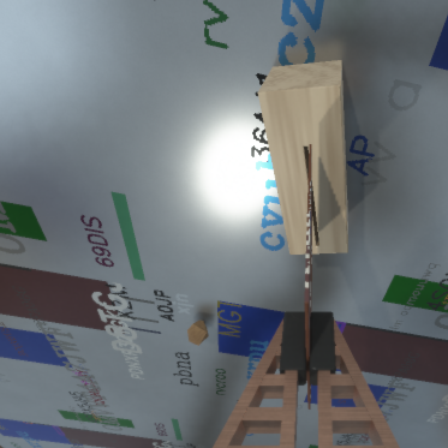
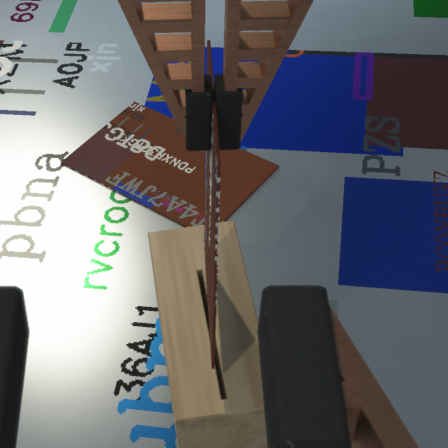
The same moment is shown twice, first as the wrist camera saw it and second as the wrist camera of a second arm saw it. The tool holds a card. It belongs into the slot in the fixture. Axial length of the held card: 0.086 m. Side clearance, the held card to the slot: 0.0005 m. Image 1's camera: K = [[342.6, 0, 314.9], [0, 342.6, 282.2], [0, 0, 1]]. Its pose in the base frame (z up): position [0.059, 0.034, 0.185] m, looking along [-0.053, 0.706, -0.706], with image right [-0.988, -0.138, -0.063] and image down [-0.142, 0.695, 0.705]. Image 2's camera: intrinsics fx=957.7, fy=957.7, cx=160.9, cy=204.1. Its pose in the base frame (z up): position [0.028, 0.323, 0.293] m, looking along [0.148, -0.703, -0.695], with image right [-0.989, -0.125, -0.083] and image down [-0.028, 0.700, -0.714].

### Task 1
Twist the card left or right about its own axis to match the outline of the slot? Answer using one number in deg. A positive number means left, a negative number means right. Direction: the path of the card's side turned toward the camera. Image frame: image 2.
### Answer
-6

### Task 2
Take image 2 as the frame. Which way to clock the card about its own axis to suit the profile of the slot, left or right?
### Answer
right

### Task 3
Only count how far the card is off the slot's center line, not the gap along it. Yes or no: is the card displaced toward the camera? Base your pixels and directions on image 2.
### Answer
No

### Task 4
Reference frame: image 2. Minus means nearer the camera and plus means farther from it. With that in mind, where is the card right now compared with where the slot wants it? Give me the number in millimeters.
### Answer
+5.0 mm

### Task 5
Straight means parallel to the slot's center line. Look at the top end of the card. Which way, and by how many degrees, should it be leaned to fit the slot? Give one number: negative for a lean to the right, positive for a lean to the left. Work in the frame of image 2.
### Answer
+4°

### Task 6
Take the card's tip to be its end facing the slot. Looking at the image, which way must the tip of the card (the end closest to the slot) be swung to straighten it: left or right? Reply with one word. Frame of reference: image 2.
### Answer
right

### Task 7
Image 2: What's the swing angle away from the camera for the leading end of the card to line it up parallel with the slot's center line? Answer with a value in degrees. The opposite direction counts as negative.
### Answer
0
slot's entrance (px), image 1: (312, 202)
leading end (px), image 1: (310, 202)
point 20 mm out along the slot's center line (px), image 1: (309, 226)
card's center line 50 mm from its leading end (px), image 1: (309, 278)
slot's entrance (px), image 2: (211, 330)
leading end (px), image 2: (208, 302)
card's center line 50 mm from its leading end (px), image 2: (211, 193)
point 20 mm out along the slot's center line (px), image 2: (208, 291)
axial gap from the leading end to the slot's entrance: 8.3 mm
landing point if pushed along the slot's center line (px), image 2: (210, 318)
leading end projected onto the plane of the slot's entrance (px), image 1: (312, 193)

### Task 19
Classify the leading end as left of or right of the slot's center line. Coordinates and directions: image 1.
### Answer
left

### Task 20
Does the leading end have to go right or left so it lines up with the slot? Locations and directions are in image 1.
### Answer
right
